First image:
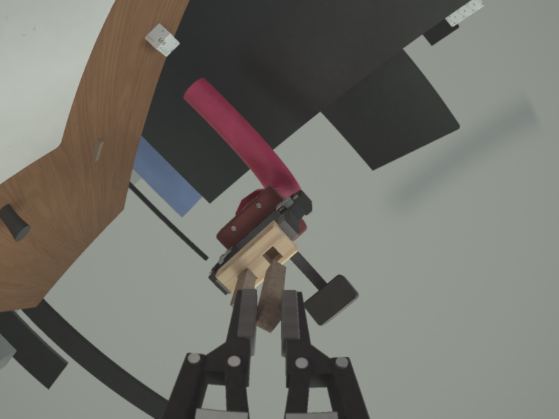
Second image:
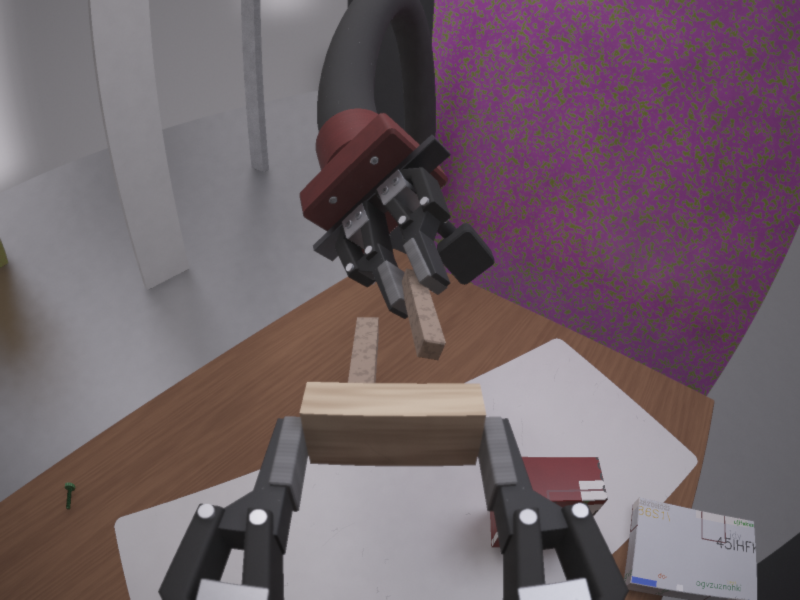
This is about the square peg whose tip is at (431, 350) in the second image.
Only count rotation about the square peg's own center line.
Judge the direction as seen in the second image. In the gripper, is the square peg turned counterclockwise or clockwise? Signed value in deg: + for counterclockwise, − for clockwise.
+29

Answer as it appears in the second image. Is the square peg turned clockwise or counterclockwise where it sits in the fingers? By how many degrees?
29 deg counterclockwise
